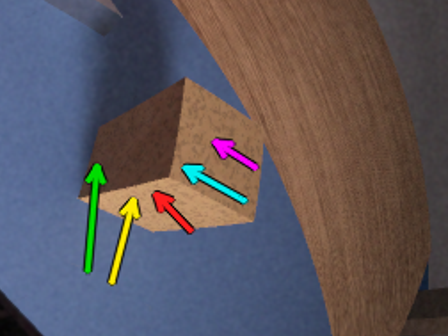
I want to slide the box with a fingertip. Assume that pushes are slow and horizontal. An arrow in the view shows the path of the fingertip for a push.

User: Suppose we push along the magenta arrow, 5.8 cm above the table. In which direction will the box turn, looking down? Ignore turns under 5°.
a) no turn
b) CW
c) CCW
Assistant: c
